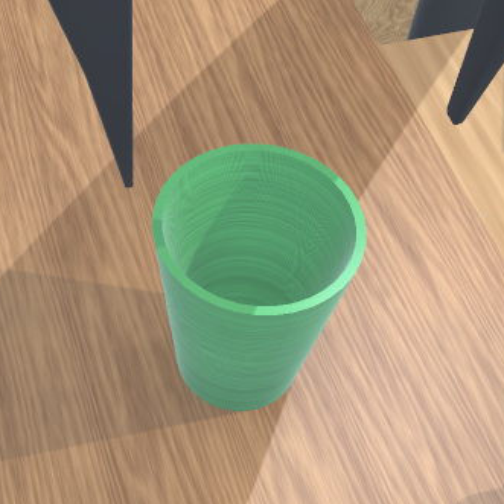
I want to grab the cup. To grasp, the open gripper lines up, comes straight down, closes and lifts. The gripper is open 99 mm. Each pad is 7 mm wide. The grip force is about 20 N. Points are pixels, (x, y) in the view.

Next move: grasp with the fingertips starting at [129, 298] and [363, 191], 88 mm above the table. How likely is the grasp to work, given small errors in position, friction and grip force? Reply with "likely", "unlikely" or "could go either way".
likely
